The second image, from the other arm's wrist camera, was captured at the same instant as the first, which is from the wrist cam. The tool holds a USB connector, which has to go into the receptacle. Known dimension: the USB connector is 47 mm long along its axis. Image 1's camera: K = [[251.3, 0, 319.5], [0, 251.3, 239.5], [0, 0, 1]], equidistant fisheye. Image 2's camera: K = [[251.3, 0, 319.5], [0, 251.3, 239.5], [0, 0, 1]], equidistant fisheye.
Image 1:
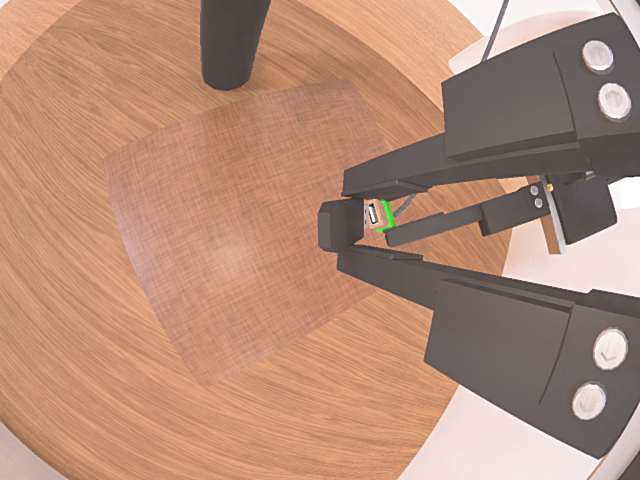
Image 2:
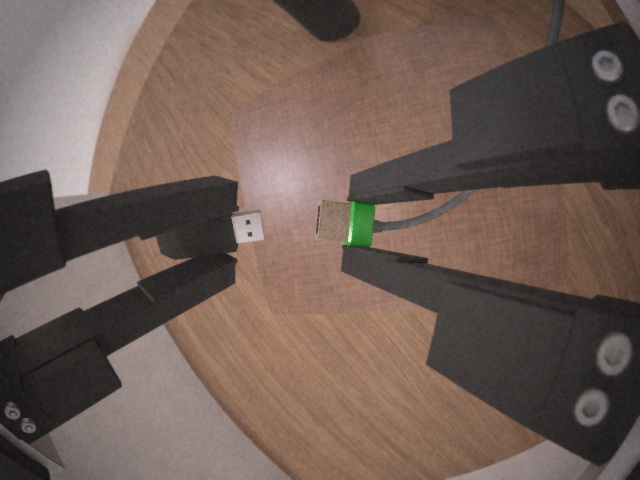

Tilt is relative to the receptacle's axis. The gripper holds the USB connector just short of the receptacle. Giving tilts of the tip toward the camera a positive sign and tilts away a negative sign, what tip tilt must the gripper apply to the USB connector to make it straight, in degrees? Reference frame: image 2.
+1.8°

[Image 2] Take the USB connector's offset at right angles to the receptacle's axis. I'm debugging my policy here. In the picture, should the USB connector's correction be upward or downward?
Upward

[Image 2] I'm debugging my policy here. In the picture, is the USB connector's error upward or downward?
Downward

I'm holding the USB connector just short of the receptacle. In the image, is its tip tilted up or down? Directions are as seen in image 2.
Up

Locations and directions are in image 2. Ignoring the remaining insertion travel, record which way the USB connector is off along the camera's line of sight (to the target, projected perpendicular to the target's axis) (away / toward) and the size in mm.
Toward, 3.6 mm
